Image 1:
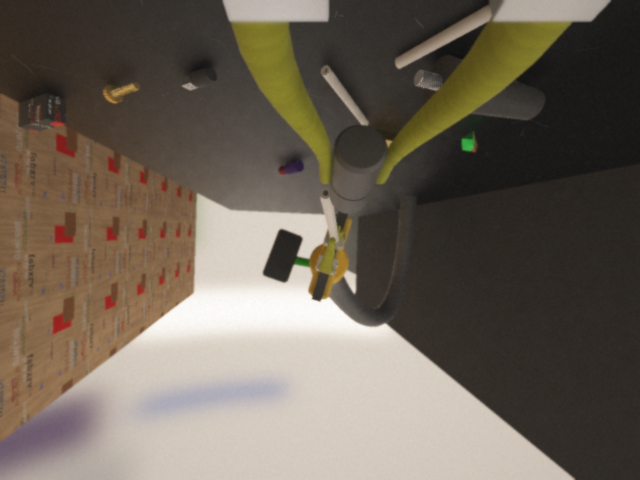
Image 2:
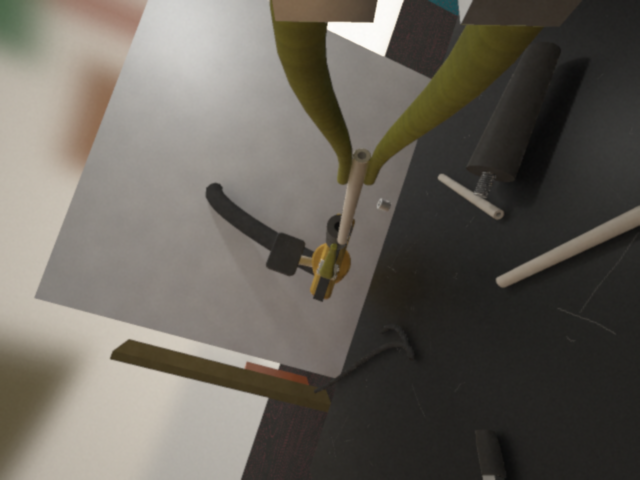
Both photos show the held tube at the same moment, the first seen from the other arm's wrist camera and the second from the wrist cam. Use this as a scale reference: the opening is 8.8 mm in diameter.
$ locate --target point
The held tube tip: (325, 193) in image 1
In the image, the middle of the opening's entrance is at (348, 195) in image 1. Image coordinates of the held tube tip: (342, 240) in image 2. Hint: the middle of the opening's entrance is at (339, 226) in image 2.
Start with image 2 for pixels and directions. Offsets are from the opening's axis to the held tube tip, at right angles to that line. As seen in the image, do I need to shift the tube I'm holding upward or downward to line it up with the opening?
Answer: upward
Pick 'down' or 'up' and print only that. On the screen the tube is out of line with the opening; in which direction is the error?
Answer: down
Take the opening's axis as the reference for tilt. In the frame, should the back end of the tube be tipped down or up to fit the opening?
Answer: down
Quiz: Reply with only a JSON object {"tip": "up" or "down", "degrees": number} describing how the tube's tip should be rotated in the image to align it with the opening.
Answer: {"tip": "up", "degrees": 6}
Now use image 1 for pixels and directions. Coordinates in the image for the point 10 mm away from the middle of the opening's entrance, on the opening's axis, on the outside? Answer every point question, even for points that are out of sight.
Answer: (347, 201)
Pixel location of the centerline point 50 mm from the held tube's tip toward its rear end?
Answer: (330, 219)
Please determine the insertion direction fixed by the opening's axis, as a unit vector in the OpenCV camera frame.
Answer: [0.00, -0.21, -0.98]
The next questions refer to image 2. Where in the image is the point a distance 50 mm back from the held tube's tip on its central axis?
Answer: (348, 213)
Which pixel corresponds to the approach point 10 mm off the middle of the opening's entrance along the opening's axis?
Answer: (340, 223)
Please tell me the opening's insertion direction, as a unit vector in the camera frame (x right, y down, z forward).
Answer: [0.00, 0.22, 0.98]
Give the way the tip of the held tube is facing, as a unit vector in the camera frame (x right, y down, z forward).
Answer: [0.00, 0.31, 0.95]
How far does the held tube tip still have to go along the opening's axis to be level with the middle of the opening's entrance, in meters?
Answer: 0.0102 m
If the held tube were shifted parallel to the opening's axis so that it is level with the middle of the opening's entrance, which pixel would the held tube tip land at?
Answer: (341, 242)
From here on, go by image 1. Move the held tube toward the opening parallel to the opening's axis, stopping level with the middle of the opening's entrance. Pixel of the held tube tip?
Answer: (326, 186)
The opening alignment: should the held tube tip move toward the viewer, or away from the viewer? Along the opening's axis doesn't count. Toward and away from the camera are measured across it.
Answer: Toward
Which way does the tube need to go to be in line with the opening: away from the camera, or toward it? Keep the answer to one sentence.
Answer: It needs to go toward the camera.
